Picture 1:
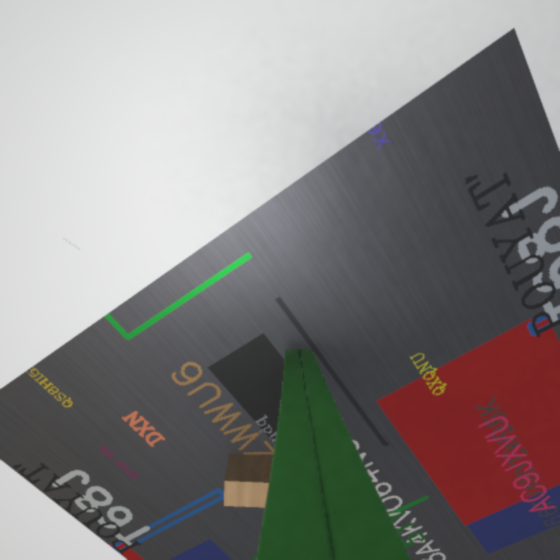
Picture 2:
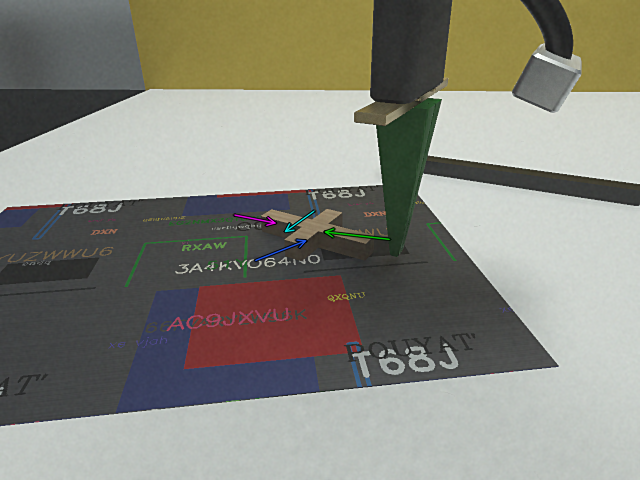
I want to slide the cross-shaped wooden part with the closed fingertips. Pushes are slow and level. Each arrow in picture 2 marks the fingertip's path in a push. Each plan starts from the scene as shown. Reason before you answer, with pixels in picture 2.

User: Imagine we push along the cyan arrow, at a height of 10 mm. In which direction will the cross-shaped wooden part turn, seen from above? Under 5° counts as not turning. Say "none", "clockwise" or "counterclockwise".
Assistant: Center of mass: (315, 233)
Path: (314, 211) to (285, 231)
Looking along the push, its line passes 21 mm right of the center of mass.
Pushing on the right turns it counterclockwise.
Answer: counterclockwise

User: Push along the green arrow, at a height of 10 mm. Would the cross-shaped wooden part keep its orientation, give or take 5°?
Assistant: Center of mass: (315, 233)
Path: (389, 239) to (325, 232)
The line of the push goes through the center of mass.
The fingertip meets that side 74° from head-on, so it slides along it, and the force ends up left of the center of mass.
That turns it clockwise.
Answer: No.
